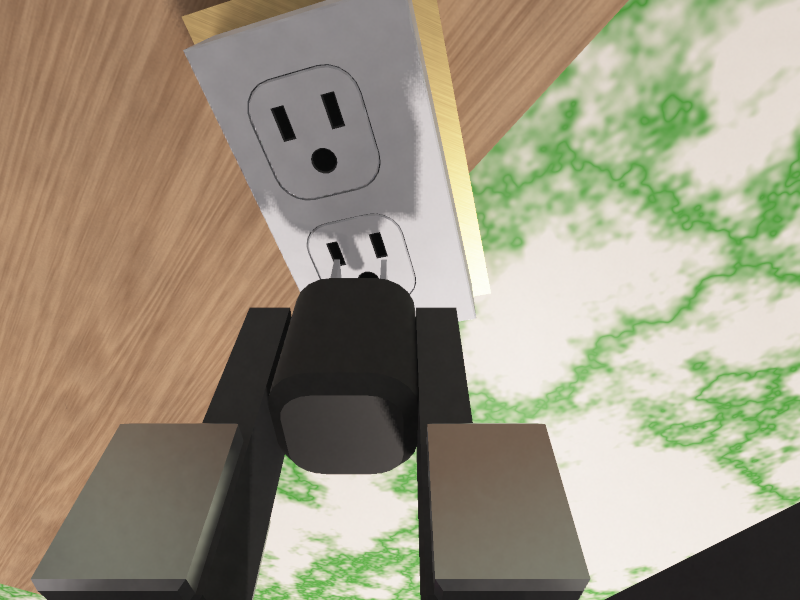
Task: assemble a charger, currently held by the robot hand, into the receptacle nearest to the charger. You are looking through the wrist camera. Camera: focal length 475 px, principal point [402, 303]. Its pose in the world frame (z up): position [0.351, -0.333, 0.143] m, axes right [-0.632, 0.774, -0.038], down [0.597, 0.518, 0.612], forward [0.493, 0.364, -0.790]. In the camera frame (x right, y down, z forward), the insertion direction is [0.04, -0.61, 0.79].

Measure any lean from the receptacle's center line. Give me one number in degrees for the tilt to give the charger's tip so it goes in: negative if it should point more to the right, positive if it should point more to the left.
-2°
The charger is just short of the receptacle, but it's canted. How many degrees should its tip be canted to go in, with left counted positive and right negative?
-2°
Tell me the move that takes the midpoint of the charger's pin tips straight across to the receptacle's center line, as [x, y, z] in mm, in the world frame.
[-0.7, -1.4, 0.0]
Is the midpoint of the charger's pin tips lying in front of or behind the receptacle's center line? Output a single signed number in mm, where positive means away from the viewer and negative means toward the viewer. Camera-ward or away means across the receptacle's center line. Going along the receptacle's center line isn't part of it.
1.3
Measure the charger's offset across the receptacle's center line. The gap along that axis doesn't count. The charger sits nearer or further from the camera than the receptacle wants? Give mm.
Further, 1.3 mm.
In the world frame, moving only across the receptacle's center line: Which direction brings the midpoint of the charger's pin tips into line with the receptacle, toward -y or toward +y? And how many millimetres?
-y, 1.4 mm
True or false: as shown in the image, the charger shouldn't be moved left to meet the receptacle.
False
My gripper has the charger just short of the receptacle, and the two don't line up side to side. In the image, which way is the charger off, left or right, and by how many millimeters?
Right, 0.9 mm
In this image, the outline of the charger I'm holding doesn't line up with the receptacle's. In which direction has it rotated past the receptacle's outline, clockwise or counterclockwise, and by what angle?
Clockwise, 15°.
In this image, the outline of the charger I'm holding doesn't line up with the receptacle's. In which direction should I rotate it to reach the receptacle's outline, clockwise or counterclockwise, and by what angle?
Counterclockwise, 15°.
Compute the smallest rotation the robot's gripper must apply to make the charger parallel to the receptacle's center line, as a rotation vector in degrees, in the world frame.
[2, 1, 0]
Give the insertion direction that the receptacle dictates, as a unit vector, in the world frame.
[0.00, 0.00, -1.00]
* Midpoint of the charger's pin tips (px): [362, 283]
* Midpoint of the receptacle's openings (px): [362, 264]
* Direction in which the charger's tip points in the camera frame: [0.00, -0.61, 0.79]
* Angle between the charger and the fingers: 0°
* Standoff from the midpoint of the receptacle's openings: 7.5 mm
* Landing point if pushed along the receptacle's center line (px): [364, 268]
